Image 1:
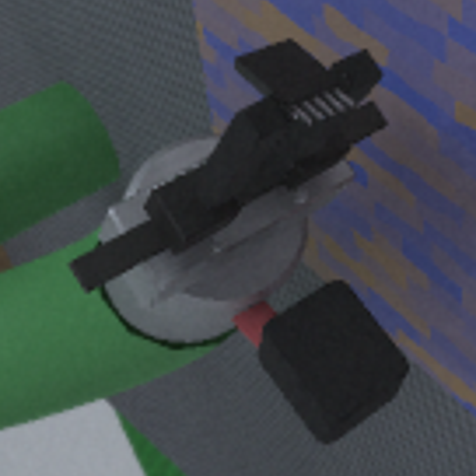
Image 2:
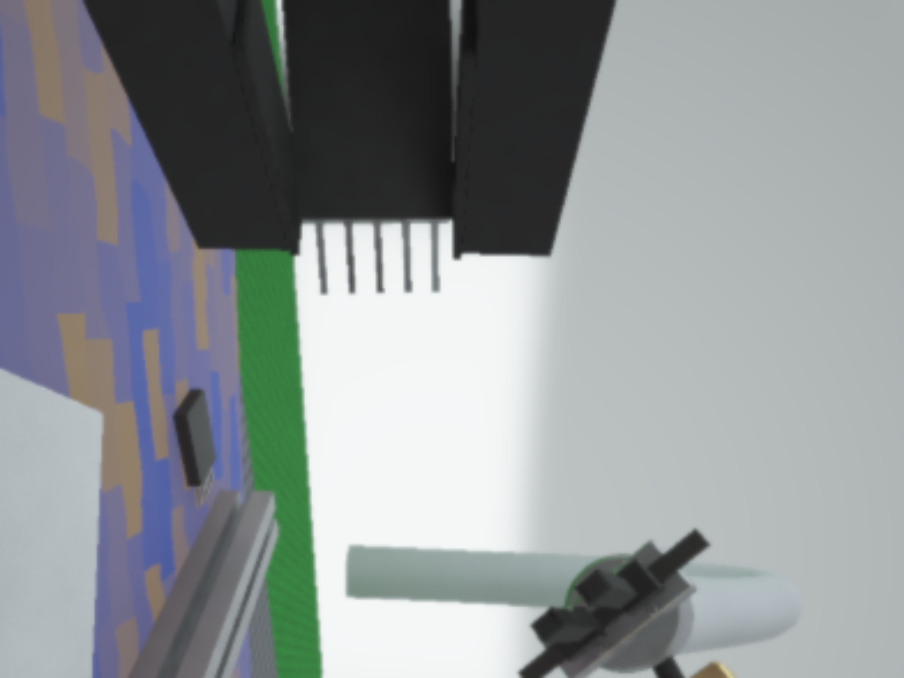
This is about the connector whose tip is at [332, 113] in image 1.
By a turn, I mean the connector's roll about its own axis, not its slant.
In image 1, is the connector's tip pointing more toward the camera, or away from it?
toward

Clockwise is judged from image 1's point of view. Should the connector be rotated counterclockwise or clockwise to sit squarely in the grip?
counterclockwise

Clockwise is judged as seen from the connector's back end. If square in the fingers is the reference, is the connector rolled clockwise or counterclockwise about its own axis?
counterclockwise

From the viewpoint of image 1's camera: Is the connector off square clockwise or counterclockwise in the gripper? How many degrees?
clockwise, 5.2 degrees
